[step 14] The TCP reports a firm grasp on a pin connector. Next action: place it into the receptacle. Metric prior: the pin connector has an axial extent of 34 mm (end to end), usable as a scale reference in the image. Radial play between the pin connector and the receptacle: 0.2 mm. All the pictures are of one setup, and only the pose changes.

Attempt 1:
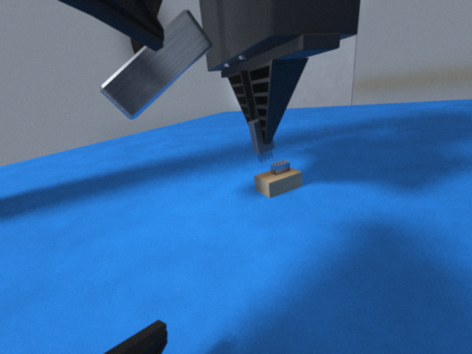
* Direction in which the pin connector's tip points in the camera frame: [0.22, 0.88, 0.41]
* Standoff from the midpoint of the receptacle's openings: 6.6 mm

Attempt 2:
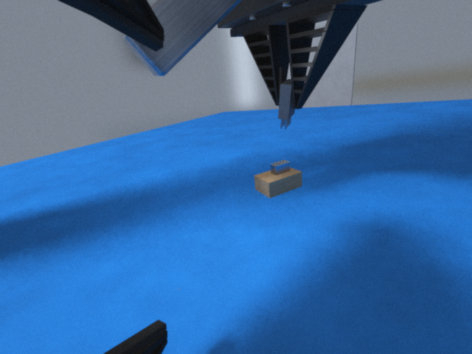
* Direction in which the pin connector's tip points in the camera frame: [0.05, 0.80, 0.60]
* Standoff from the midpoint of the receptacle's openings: 31.3 mm

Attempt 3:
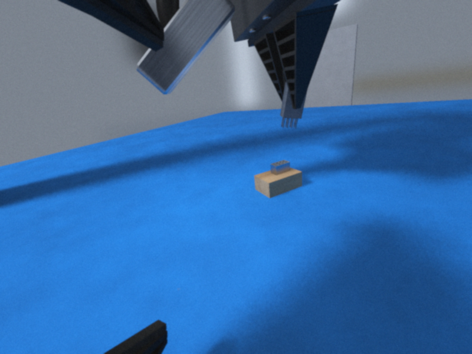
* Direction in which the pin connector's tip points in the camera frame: [-0.07, 0.88, 0.47]
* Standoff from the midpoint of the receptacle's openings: 29.5 mm

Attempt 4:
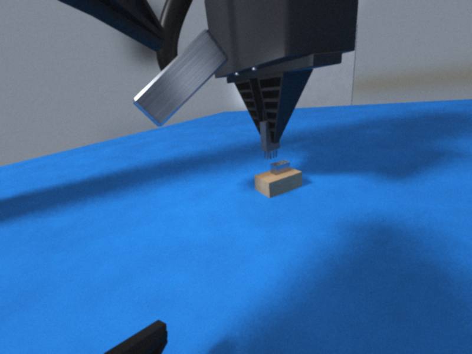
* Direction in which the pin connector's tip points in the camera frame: [0.09, 0.91, 0.41]
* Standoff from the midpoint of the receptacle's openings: 1.2 mm

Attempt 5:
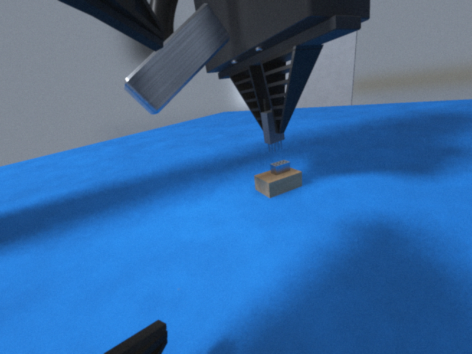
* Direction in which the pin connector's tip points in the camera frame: [0.18, 0.89, 0.41]
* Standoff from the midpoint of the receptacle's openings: 10.7 mm

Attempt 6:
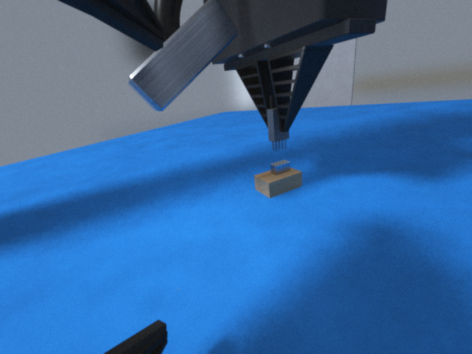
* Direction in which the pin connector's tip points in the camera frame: [0.12, 0.92, 0.37]
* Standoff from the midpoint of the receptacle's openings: 12.2 mm

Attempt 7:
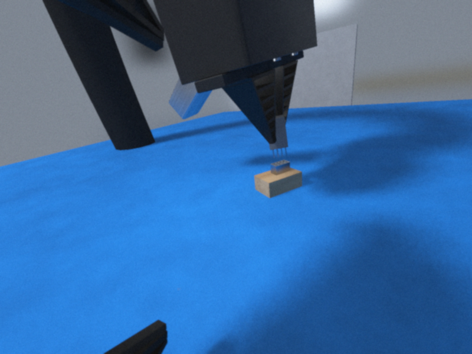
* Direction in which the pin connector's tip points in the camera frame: [0.22, 0.88, 0.42]
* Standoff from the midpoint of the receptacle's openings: 5.6 mm

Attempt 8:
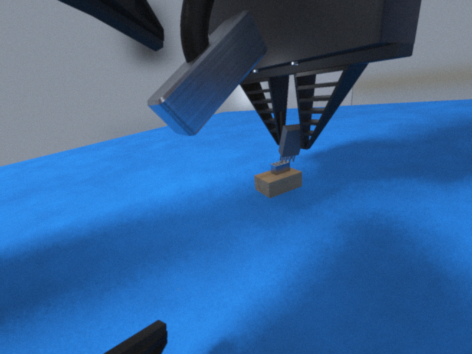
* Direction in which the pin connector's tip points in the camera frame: [-0.01, 0.70, 0.71]
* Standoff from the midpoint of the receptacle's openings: 1.4 mm
